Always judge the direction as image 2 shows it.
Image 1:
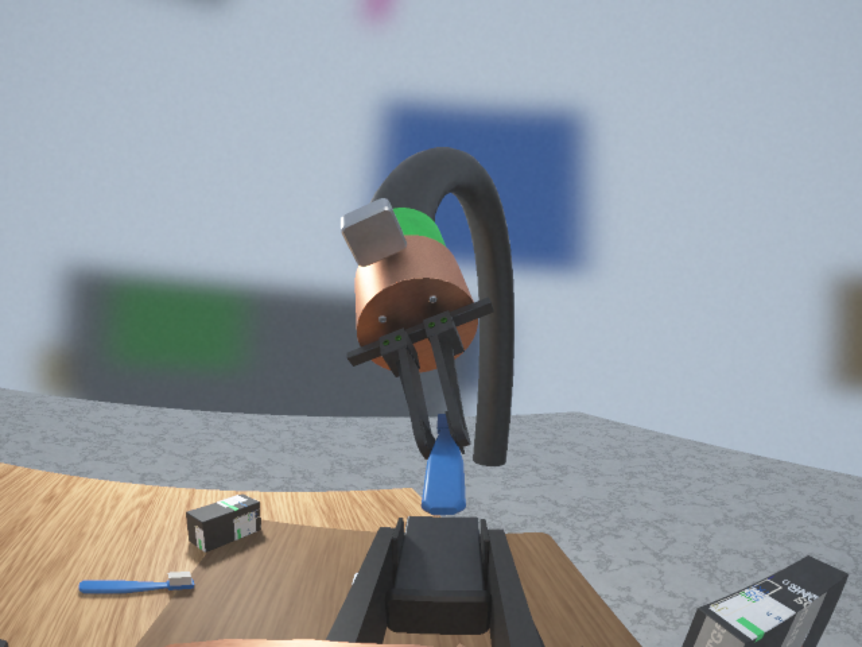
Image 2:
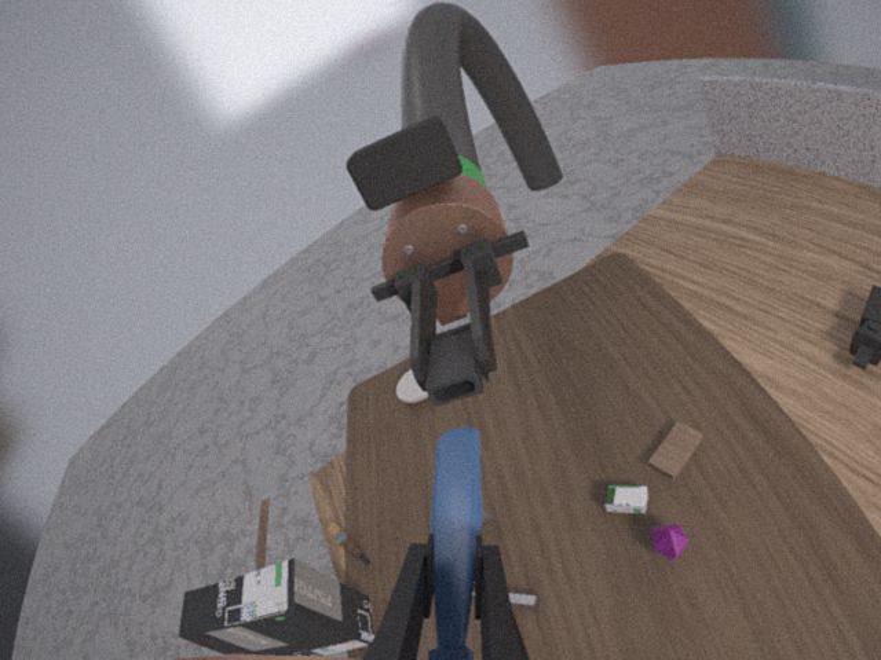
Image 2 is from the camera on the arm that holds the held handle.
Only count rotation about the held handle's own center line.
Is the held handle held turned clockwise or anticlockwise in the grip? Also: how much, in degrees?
Anticlockwise, 19.6°
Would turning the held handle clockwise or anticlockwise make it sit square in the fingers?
Clockwise
